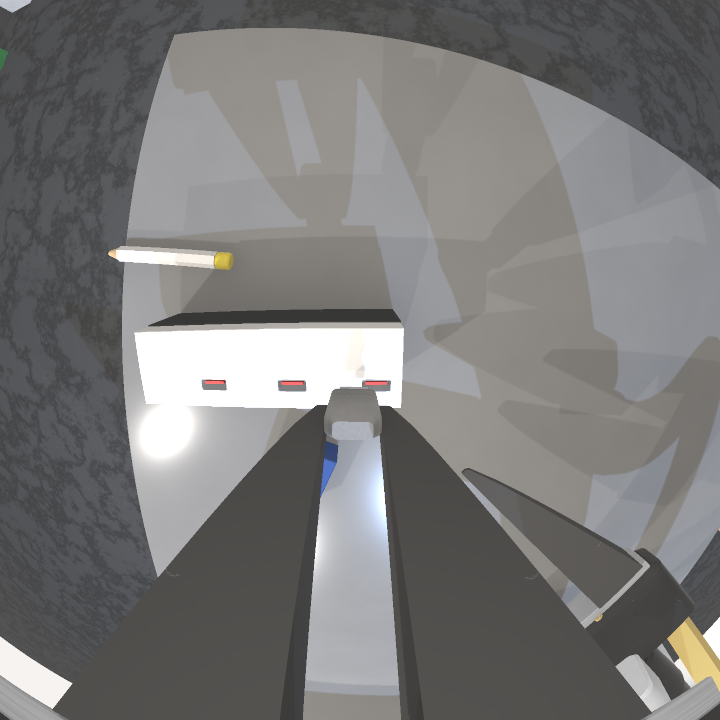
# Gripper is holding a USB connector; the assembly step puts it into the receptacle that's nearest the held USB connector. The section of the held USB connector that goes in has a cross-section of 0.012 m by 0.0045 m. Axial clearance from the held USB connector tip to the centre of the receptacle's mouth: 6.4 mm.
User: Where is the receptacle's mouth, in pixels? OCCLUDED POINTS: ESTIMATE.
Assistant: (376, 385)
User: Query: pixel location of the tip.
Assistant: (353, 391)
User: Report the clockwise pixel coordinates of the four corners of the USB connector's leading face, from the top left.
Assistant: (339, 386), (368, 386), (367, 397), (339, 396)
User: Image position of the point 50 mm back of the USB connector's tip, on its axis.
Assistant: (352, 430)
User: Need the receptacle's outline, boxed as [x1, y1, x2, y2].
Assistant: [362, 380, 390, 391]
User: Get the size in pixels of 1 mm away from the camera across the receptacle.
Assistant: 2.1
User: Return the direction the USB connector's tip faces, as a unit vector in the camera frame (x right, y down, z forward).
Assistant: [-0.01, -0.13, 0.99]
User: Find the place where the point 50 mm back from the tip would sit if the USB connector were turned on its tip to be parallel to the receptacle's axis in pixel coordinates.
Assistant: (353, 453)
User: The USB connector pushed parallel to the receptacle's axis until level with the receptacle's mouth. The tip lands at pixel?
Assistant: (353, 386)
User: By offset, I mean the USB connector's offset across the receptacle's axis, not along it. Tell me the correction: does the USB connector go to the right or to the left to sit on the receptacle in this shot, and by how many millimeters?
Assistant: To the right, 9.9 millimeters
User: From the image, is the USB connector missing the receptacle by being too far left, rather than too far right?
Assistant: Yes
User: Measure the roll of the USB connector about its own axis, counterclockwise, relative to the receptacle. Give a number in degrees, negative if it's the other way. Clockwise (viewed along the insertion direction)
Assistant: -1
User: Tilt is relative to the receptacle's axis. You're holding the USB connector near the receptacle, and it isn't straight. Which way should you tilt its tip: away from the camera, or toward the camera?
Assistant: toward
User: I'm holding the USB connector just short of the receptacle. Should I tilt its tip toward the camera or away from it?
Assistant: Toward the camera.
